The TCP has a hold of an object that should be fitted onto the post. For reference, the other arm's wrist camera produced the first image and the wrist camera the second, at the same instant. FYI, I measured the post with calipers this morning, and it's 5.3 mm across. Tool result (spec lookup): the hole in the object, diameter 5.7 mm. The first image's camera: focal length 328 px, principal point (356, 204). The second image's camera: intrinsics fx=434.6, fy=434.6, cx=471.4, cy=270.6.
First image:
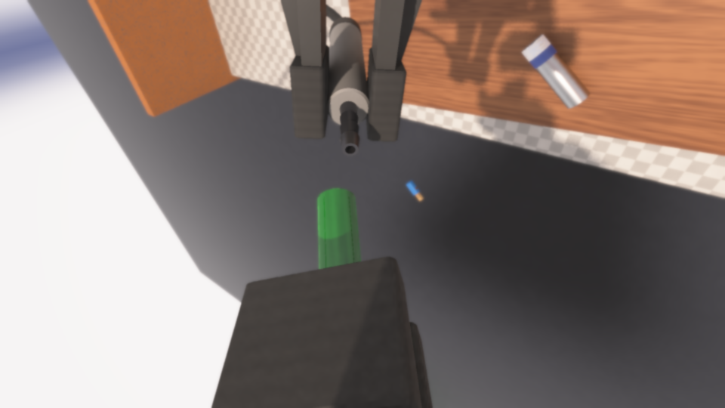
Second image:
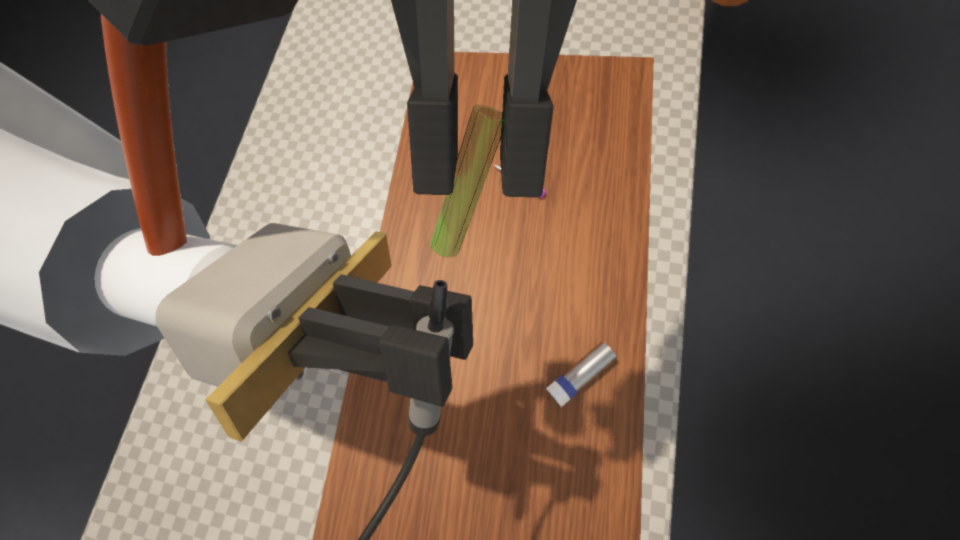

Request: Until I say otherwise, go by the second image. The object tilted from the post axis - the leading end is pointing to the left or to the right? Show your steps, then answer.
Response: Leading end at (444, 248)
30 mm back along its center line: (477, 151)
If it were straight, that would be at (456, 146)
The difference has a component of 20.9 px to the right
At about 4.15 px/mm, that's 20.9 / 4.15 = 5.0 mm
Its rear end leans asin(5.0 / 30) = 10° that way, so its leading end points to the left
Final answer: Left

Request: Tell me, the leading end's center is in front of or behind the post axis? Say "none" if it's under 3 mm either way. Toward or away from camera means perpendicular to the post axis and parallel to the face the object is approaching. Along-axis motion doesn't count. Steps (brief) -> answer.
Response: The second image: leading end at (444, 248), post at (440, 283)
The first image: leading end at (336, 198), post at (350, 149)
Let g be the gap along the axis, d the offset away from the second image's camera, and s the offset to the right in the second image
s ≈ -0.1 mm
In the second image it looks 10.0 mm out along the axis: 0.77 g + 0.63 d = 10.0
In the first image it looks -3.6 mm across the axis (right is positive): 0.97 d + 0.25 s = -3.6
Solving: g = 16.0 mm, d = -3.7 mm
Final answer: In front
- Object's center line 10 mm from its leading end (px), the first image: (338, 238)
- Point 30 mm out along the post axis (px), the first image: (354, 247)
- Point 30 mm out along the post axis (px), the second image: (451, 198)
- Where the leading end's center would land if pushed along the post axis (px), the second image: (439, 291)
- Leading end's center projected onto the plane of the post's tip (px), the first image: (336, 152)

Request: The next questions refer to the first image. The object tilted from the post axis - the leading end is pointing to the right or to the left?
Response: Left
